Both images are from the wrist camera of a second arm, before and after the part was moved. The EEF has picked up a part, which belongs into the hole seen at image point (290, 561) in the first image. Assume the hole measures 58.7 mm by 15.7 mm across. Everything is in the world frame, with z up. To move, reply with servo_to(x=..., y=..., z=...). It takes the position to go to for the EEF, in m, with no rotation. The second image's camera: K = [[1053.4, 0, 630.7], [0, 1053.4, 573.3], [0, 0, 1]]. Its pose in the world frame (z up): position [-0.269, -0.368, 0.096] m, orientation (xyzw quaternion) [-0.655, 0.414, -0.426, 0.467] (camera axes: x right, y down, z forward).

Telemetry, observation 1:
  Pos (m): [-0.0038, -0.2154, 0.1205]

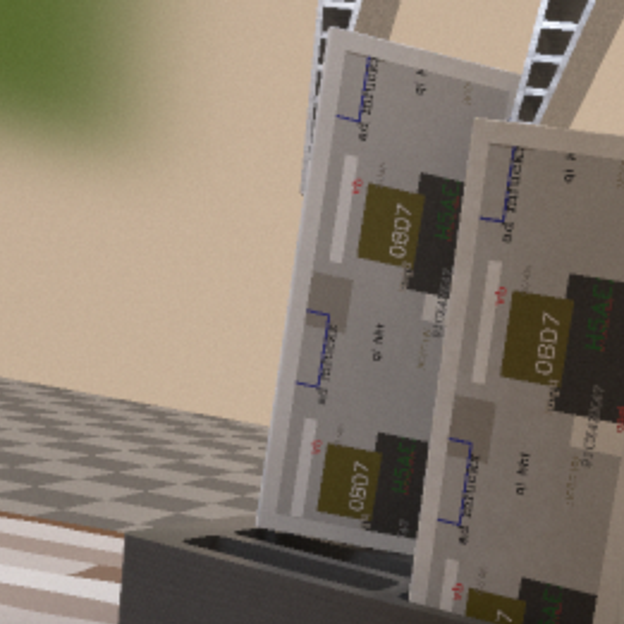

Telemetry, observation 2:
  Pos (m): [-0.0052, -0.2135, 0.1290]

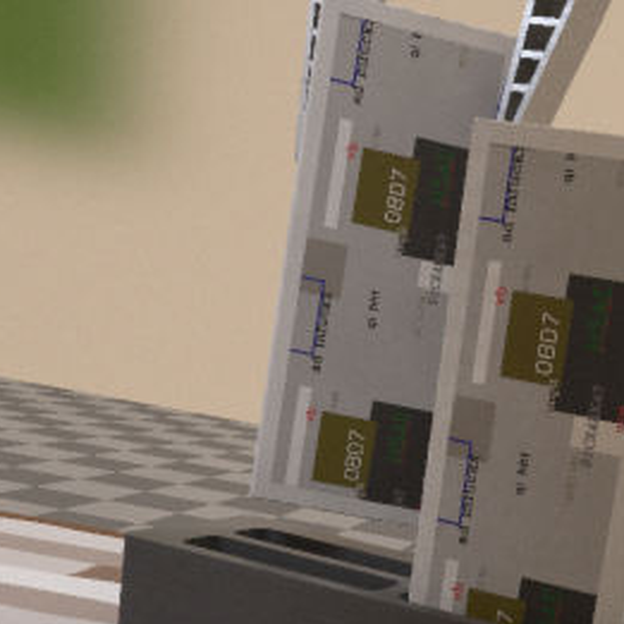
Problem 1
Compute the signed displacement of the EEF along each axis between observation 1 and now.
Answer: [-0.0014, 0.0019, 0.0085]

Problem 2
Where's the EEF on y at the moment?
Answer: -0.2135 m
